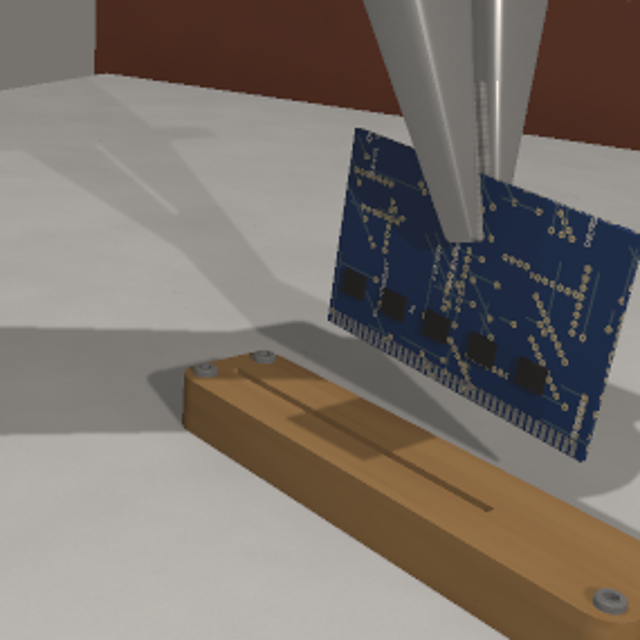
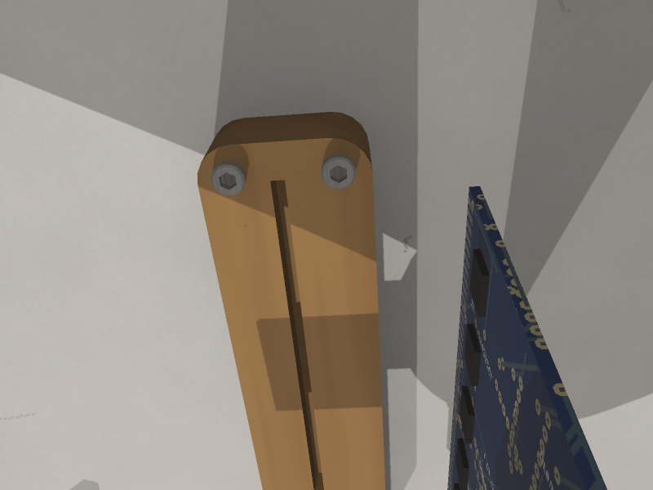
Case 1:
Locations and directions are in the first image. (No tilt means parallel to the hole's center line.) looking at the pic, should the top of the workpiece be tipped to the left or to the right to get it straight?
left

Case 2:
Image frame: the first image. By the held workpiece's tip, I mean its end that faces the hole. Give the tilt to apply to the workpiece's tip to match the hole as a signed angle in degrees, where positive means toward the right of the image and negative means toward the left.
+3°

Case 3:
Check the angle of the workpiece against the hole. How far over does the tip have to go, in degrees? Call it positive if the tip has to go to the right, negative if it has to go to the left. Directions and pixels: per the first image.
+3°

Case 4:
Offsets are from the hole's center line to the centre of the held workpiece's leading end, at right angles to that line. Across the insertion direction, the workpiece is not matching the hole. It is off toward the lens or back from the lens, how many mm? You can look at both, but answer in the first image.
Back from the lens, 23.0 mm.

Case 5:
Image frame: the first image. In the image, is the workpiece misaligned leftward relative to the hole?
No

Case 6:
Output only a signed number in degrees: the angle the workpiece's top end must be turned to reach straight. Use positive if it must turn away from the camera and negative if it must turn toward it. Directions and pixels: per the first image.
3
